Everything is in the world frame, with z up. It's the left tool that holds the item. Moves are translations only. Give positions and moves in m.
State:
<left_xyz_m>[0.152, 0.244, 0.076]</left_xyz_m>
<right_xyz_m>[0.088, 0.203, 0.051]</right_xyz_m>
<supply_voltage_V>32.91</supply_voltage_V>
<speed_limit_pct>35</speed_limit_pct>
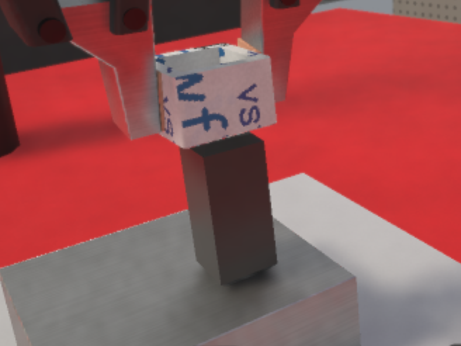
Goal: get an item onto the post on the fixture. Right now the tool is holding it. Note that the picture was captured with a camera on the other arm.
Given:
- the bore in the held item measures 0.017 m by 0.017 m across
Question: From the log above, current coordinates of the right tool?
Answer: [0.088, 0.203, 0.051]
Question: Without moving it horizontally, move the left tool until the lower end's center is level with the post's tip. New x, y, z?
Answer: [0.152, 0.244, 0.072]
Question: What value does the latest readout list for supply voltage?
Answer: 32.91 V
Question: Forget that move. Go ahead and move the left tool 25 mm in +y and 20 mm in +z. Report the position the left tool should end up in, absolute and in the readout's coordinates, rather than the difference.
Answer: [0.152, 0.269, 0.096]
